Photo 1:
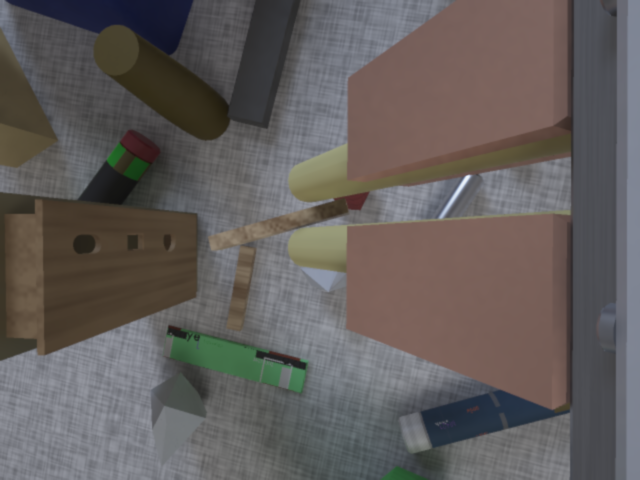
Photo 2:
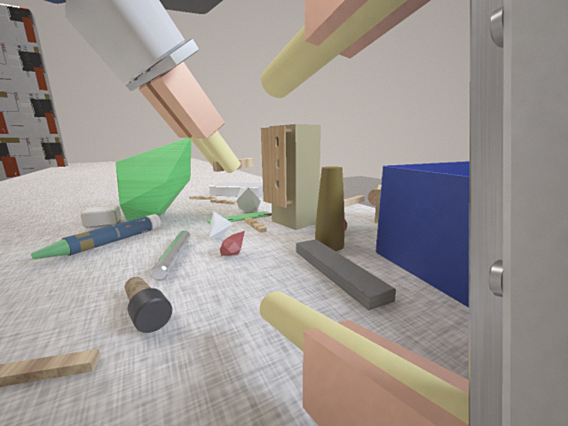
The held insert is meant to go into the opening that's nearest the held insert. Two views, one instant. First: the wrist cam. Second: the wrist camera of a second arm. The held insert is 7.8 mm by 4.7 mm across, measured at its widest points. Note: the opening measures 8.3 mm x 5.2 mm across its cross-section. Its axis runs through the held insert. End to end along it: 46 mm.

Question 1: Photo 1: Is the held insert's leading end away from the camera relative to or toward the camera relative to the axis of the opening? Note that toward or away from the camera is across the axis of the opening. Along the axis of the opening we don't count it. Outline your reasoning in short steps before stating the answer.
Photo 1: tip at [214, 243], opening at [135, 242]
Photo 2: tip at [251, 162], opening at [277, 163]
Let g be the gap along the axis, d the offset away from photo 1's camera, and s the offset downward in photo 1
s ≈ 0.2 mm
In photo 1 it looks 23.2 mm out along the axis: 0.82 g + 0.57 d = 23.2
In photo 2 it looks -3.2 mm across the axis (down is positive): 0.99 d - 0.14 s = -3.2
Solving: g = 30.5 mm, d = -3.2 mm
Answer: Toward
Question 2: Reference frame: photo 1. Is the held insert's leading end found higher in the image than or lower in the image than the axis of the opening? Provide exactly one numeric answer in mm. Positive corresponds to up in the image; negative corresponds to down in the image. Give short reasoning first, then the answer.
Tip at [214, 243], opening at [135, 242]
Gap along the axis ≈ 30.6 mm
Pushed straight in, it lands at [129, 242]
Its miss has a component of 0.7 px down in the image
Scale that way ≈ 2.88 px/mm
Offset = 0.7 / 2.88 = 0.2 mm
Answer: -0.2
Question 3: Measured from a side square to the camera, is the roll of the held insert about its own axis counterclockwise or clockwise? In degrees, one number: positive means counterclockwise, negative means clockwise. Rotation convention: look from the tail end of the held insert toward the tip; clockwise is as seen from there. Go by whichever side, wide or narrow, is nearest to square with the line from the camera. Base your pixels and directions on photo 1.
-6
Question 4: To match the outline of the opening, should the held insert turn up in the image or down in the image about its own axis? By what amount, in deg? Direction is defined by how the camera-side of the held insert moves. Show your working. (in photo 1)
Across its tip, its midline runs from [213, 236] to [216, 250]
Matched to the opening, that would run from [212, 236] to [216, 250]
So it's rolled about 2° up in the image
Answer: Down, 2°
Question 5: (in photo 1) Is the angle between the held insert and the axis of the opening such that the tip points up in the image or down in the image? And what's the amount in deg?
Down, 16°
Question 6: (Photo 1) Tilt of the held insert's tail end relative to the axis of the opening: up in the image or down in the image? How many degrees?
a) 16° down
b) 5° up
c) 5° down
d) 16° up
d
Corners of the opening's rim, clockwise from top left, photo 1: [128, 234], [143, 234], [143, 248], [128, 250]
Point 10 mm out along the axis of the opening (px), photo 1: [162, 242]
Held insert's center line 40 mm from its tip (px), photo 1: [330, 210]
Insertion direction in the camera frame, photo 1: [-0.99, -0.01, 0.13]
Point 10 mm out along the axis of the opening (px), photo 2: [269, 164]
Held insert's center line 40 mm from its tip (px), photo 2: [220, 166]
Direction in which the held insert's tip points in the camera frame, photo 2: [0.57, -0.24, 0.78]
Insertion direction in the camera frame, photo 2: [0.77, -0.18, 0.61]
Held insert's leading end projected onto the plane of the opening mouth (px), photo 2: [277, 160]
